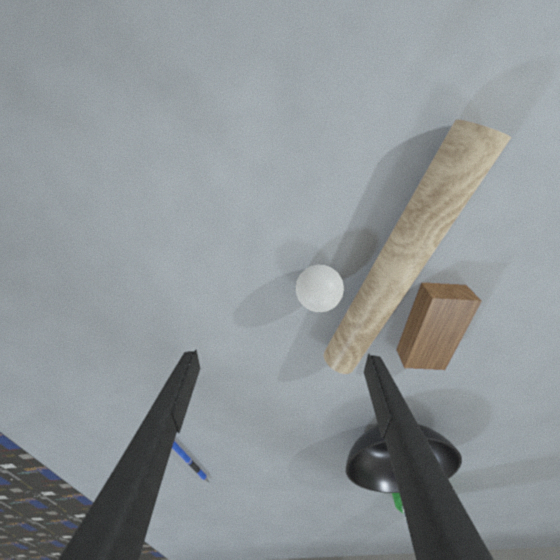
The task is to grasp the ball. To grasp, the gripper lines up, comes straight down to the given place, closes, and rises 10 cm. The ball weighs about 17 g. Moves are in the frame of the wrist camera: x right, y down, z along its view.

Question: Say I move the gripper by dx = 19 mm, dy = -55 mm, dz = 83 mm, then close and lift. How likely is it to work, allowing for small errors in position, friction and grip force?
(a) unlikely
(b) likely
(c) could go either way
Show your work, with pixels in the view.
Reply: Open fingertips: [255, 255] and [357, 257]
Their height above the table: 21 mm
Way in: clear.
Between the pads: nothing. They close 5 mm to the side of it.
Answer: a

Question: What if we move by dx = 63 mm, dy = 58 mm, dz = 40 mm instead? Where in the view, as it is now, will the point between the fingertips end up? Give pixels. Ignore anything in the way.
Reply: [387, 439]

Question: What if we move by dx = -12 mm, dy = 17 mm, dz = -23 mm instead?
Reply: [251, 422]

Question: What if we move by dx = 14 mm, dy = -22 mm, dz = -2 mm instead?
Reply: [312, 313]

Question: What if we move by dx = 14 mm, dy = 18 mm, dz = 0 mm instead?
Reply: [313, 400]

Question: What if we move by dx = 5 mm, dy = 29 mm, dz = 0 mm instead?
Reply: [293, 425]

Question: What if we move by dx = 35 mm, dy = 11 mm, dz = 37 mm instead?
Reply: [340, 362]

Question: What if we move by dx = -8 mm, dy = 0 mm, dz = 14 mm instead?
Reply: [265, 353]

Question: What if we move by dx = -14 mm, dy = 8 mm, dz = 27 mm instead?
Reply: [255, 362]
